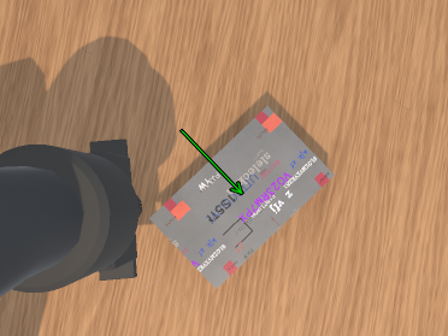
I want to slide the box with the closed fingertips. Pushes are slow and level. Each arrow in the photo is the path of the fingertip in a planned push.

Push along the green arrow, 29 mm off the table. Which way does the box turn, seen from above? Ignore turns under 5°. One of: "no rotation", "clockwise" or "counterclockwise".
no rotation
